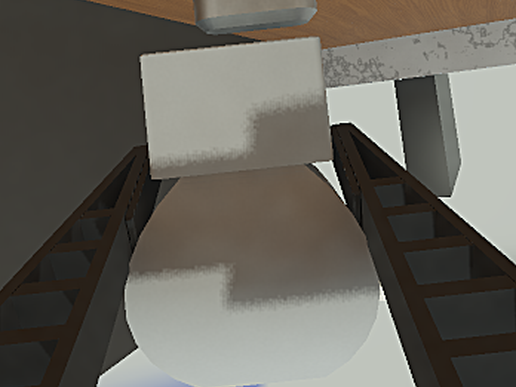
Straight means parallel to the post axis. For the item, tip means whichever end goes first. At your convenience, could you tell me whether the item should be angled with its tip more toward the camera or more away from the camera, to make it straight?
Away
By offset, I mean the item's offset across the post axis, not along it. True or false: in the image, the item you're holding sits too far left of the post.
True
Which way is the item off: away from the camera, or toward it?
away
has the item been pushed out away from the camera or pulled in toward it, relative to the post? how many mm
pushed out away from the camera, 4 mm
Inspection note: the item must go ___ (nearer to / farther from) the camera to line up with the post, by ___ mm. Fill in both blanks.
Nearer to, 4 mm
